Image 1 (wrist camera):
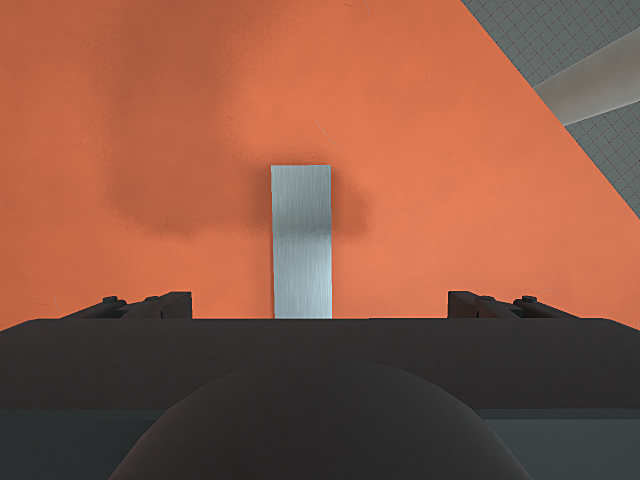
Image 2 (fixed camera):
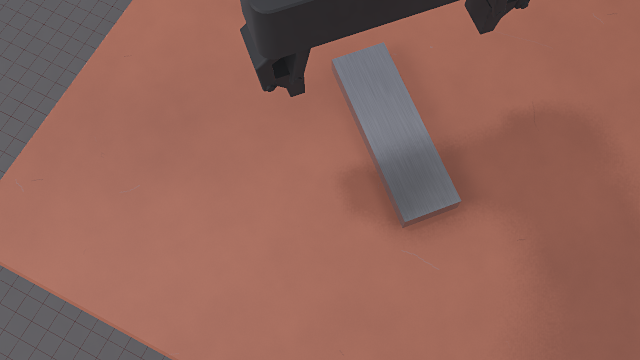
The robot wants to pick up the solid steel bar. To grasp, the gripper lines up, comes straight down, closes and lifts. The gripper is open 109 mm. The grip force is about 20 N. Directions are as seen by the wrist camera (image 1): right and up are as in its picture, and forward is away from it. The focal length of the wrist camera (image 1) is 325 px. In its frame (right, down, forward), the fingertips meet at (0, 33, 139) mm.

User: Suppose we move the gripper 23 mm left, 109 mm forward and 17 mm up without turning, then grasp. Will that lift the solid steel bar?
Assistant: Yes

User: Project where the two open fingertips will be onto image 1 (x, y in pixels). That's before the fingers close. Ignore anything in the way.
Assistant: (218, 261) and (361, 261)

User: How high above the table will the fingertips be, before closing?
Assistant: 6 mm

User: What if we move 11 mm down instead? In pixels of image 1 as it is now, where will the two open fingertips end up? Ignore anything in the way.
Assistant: (192, 343) and (447, 343)

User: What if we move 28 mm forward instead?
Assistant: (213, 304) and (426, 304)
